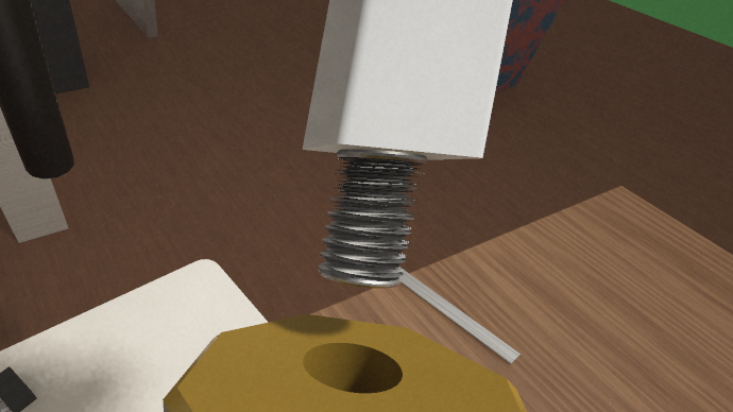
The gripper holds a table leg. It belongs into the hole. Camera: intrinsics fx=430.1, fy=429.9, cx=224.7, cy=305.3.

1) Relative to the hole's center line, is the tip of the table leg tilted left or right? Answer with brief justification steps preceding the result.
Tip at (358, 277)
30 mm back along its center line: (389, 108)
If it were straight, that would be at (380, 106)
The difference has a component of 9.7 px right
At about 6.27 px/mm, that's 9.7 / 6.27 = 1.5 mm
Its back end leans asin(1.5 / 30) = 3° that way, so its tip points left
Final answer: Left

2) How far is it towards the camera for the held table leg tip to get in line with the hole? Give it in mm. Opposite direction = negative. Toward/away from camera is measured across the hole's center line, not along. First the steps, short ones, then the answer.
Tip at (358, 277), hole at (351, 365)
Gap along the axis ≈ 12.1 mm
Pushed straight in, it lands at (350, 333)
Its miss has a component of 31.0 px farther from the camera
Scale that way ≈ 2.44 px/mm
Offset = 31.0 / 2.44 = 12.7 mm
Final answer: 12.7

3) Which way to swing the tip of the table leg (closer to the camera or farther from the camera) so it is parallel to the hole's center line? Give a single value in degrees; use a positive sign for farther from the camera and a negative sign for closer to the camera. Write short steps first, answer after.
If it were straight, the table leg would be seen about 71° from end-on
It's seen about 78° from end-on
Its back end leans 78 - 71 = 7° farther from the camera, so its tip points closer to the camera
Final answer: 7
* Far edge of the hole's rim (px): (353, 343)
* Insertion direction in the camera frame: [0.00, 0.92, 0.40]
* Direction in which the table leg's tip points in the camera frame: [-0.09, 0.95, 0.30]
